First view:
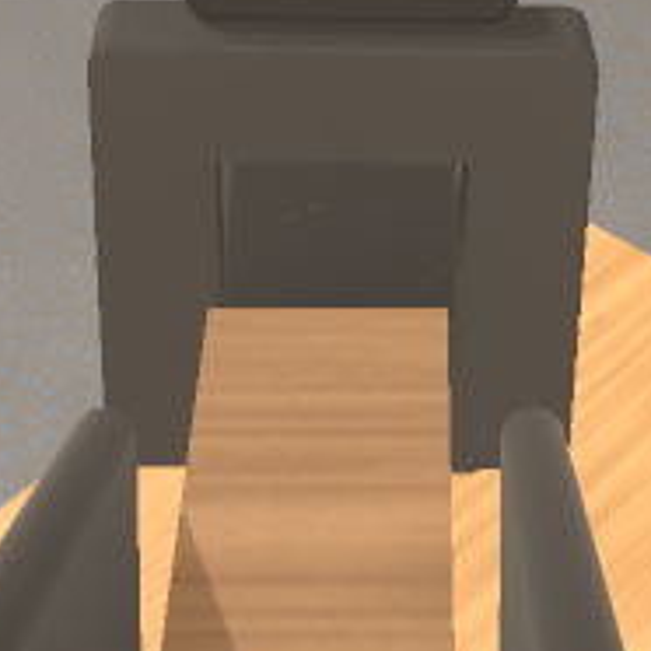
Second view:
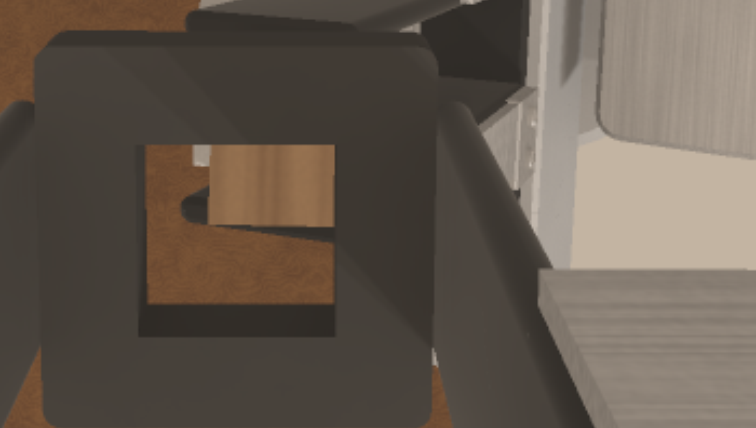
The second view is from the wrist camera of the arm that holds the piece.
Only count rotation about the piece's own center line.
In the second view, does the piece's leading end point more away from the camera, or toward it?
away
